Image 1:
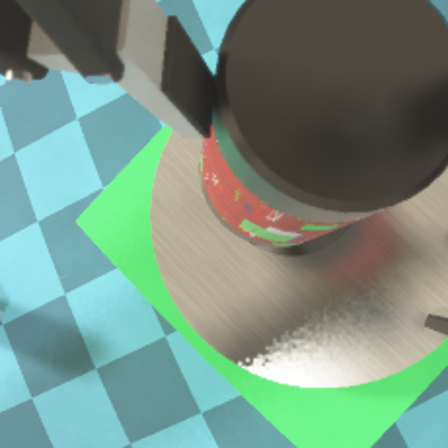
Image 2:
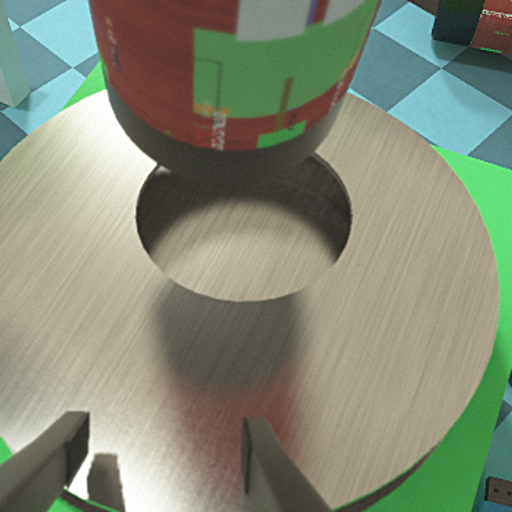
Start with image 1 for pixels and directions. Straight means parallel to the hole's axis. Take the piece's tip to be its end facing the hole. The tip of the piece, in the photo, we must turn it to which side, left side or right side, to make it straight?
right
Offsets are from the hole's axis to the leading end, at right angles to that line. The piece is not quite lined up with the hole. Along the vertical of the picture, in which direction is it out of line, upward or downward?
Downward
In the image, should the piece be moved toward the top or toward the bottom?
Top
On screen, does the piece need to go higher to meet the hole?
Yes
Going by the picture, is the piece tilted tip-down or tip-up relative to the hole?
tip-up
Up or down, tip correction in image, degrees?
Down 2°
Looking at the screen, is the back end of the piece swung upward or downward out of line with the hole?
downward
